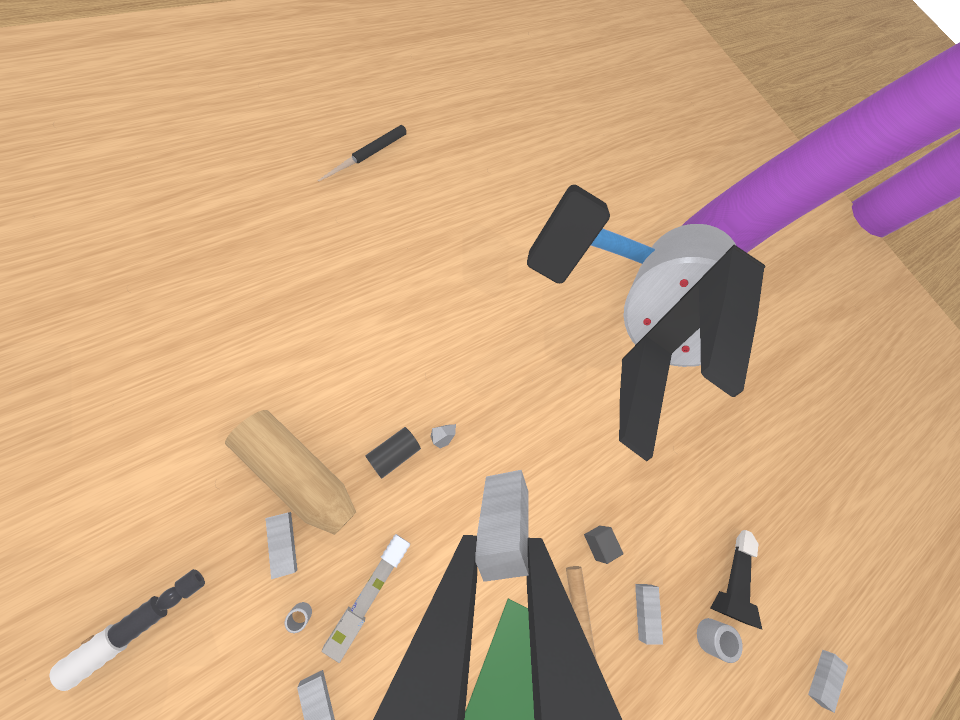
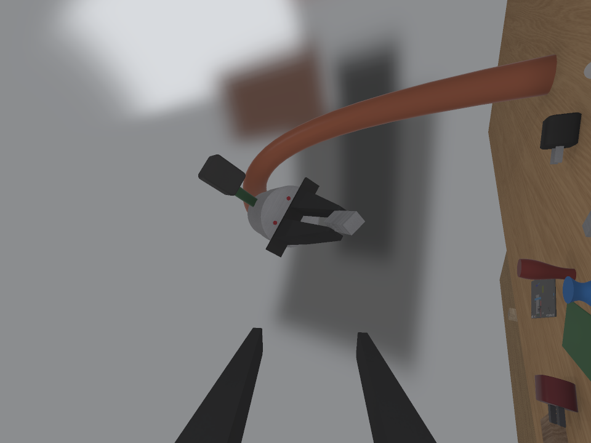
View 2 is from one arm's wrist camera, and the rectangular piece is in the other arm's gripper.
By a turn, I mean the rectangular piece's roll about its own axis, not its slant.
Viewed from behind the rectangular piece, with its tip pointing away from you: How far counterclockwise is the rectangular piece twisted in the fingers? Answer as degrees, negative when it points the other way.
17
